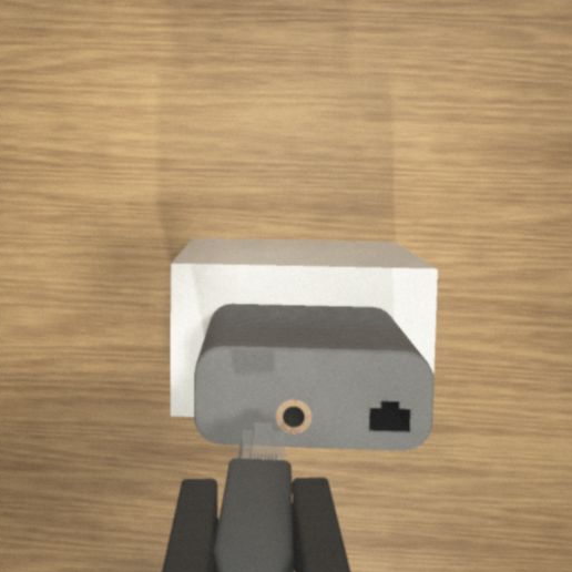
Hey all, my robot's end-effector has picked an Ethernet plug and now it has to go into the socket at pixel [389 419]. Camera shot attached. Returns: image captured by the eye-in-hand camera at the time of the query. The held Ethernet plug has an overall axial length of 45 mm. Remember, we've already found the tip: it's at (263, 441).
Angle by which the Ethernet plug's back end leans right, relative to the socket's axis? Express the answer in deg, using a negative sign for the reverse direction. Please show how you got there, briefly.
Tip at (263, 441)
30 mm back along its center line: (256, 535)
If it were straight, that would be at (263, 536)
The difference has a component of 7.1 px left
At about 4.8 px/mm, that's 7.1 / 4.8 = 1.5 mm
Its back end leans asin(1.5 / 30) = 3° that way, so its tip points right
Final answer: -3
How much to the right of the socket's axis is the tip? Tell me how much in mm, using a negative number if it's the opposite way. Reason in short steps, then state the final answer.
Tip at (263, 441), socket at (389, 419)
Gap along the axis ≈ 10.0 mm
Pushed straight in, it lands at (263, 419)
Its miss has a component of 122.7 px left
Scale that way ≈ 3.37 px/mm
Offset = 122.7 / 3.37 = 36.4 mm
Final answer: -36.4
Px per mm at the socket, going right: 3.4
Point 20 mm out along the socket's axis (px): (413, 468)
